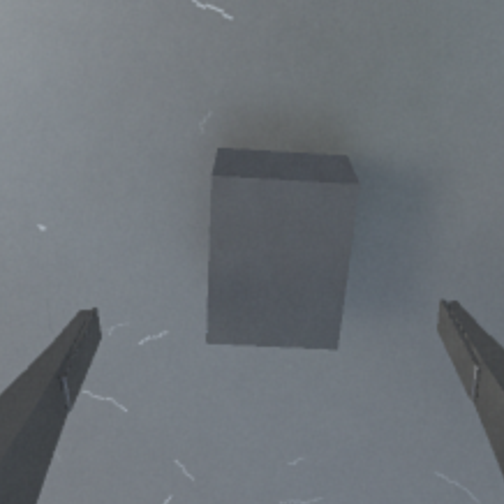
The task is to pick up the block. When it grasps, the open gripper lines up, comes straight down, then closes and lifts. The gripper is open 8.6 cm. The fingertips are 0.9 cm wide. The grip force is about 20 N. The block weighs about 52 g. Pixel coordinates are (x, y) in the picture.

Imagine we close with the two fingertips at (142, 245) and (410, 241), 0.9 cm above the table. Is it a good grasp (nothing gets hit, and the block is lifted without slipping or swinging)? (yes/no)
yes
